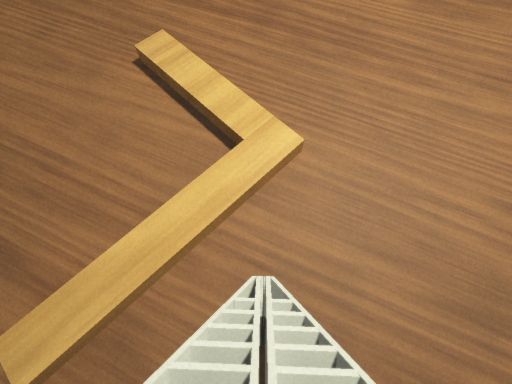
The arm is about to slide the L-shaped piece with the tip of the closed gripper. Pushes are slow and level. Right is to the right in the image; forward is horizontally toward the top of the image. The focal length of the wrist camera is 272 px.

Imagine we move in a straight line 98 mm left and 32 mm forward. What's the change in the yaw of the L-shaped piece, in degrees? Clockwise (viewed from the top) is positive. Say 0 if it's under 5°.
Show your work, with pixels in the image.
The push goes from (262, 288) to (68, 220).
In the image, it goes mostly left.
The center of mass is at (186, 163).
The push's line passes below the center of mass.
Pushing left, below the center of mass, turns it clockwise.
Answer: 31

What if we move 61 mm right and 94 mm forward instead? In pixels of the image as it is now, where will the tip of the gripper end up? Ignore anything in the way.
(364, 119)

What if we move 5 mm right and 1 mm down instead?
(273, 288)
